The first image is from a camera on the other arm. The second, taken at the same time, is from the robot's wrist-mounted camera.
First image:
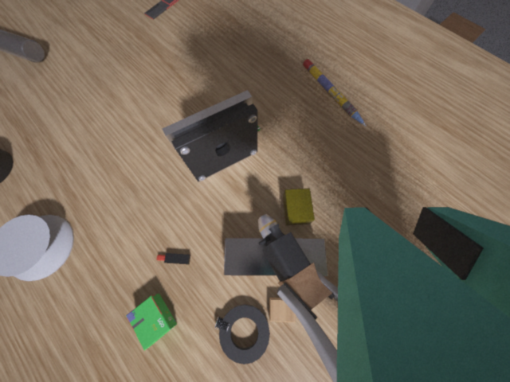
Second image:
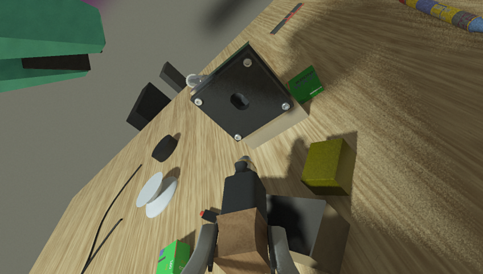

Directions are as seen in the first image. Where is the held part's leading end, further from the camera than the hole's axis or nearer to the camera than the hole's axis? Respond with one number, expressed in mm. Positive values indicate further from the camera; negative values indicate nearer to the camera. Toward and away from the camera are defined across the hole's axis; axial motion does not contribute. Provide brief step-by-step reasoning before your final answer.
The first image: tip at (262, 217), hole at (223, 149)
The second image: tip at (246, 160), hole at (239, 101)
Let g be the gap along the axis, d the offset away from the first image's camera, and s the offset to the right in the first image
s ≈ 0.1 mm
In the first image it looks 62.0 mm out along the axis: 0.86 g + 0.5 d = 62.0
In the second image it looks 8.0 mm across the axis (right is positive): 0.79 d + 0.62 s = 8.0
Solving: g = 66.3 mm, d = 10.0 mm
Answer: 10.0
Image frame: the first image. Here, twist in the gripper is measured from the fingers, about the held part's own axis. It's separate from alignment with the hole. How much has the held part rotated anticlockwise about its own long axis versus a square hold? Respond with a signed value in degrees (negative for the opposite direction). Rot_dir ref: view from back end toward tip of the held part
24
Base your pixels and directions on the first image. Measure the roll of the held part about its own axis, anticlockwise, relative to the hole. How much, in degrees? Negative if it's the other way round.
-18
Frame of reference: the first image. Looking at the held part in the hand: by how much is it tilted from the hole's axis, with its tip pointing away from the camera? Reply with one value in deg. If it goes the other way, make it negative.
1
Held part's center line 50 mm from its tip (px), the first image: (295, 274)
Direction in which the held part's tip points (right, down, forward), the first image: [-0.49, -0.82, 0.30]
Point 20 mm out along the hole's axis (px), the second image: (238, 114)
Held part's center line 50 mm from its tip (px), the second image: (244, 224)
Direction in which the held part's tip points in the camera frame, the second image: [0.04, -0.64, 0.77]
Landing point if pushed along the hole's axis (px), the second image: (248, 108)
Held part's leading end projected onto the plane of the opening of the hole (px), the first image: (225, 154)
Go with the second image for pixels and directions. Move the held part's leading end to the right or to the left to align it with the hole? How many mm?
Left, 7.8 mm
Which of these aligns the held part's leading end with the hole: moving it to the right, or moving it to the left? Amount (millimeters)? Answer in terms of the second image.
Left, 7.8 mm
